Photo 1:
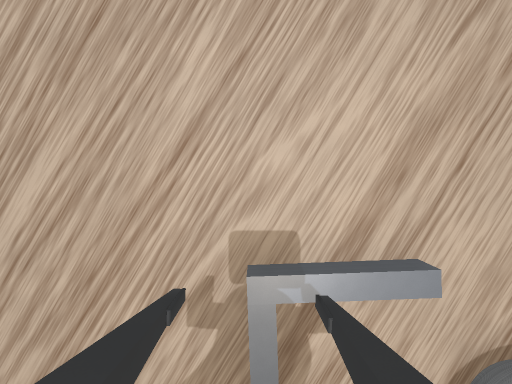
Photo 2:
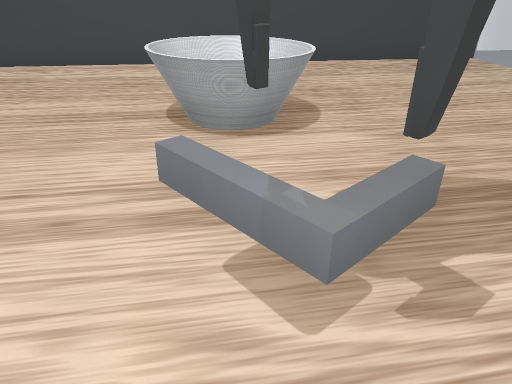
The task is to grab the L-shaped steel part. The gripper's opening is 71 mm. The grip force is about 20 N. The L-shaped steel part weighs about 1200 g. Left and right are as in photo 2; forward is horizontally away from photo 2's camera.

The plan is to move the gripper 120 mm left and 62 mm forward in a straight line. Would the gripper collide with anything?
No.
